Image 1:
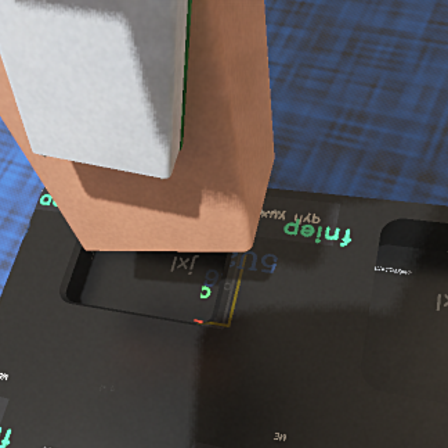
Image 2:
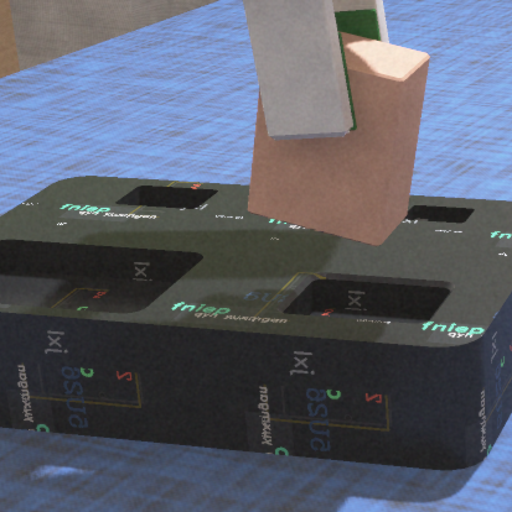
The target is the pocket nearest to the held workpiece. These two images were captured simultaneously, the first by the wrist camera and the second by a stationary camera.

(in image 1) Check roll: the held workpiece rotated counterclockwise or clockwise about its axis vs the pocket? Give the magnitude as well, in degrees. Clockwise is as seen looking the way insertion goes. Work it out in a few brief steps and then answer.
Across its bottom, its midline runs from (101, 208) to (260, 202)
Matched to the pocket, that would run from (101, 209) to (261, 202)
So it's rolled about 0°
Answer: 0°
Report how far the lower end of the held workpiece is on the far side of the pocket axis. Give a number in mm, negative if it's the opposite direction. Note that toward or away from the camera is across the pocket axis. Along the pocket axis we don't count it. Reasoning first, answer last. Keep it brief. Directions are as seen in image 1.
Image 1: bottom at (175, 205), pocket at (146, 264)
Image 2: bottom at (328, 214), pocket at (367, 297)
Let g be the gap along the axis, d the offset away from image 1's camera, and s the offset to the right in image 1
s ≈ 8.6 mm
In image 1 it looks 9.8 mm out along the axis: 0.59 g + 0.8 d - 0.05 s = 9.8
In image 2 it looks 22.1 mm out along the axis: 0.93 g - 0.38 d - 0.01 s = 22.1
Solving: g = 22.3 mm, d = -3.7 mm
Answer: -3.7
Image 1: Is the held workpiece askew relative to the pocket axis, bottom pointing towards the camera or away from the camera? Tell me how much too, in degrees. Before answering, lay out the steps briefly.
Bottom at (175, 205)
10 mm back along its center line: (161, 165)
If it were straight, that would be at (171, 166)
The difference has a component of 4.1 px away from the camera
At about 4.19 px/mm, that's 4.1 / 4.19 = 1.0 mm
Its back end leans asin(1.0 / 10) = 6° that way, so its bottom points towards the camera
Answer: 6° towards
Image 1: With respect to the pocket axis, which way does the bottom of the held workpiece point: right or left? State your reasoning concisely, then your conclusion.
Bottom at (175, 205)
10 mm back along its center line: (161, 165)
If it were straight, that would be at (171, 166)
The difference has a component of 9.4 px left
At about 5.41 px/mm, that's 9.4 / 5.41 = 1.7 mm
Its back end leans asin(1.7 / 10) = 10° that way, so its bottom points right
Answer: right
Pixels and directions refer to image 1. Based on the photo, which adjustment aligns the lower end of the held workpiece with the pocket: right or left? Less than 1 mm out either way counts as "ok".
left
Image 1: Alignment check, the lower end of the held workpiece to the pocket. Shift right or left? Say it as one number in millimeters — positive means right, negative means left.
-8.6
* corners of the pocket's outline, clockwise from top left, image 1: (90, 213), (232, 230), (209, 322), (61, 297)
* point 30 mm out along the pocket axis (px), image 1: (126, 170)
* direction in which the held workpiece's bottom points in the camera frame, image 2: [-0.17, 0.87, 0.47]
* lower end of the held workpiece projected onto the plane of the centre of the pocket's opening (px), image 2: (334, 294)
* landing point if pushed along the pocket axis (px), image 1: (181, 270)
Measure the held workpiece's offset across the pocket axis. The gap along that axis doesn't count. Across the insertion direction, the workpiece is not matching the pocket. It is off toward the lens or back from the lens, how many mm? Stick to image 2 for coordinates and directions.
Back from the lens, 3.6 mm.
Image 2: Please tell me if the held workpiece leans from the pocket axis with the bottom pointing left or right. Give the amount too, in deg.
10° left
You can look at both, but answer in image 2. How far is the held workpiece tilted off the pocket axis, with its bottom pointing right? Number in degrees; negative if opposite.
-10
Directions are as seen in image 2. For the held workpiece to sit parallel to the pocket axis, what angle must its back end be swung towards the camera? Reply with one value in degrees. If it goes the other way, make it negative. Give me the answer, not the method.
-6
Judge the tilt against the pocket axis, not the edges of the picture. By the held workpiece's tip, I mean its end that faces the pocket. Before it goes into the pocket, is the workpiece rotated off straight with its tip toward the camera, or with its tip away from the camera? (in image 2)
It's rotated with its tip away from the camera.
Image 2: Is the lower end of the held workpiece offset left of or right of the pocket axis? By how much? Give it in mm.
8.7 mm left
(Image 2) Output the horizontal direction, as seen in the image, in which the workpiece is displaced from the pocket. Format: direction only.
left
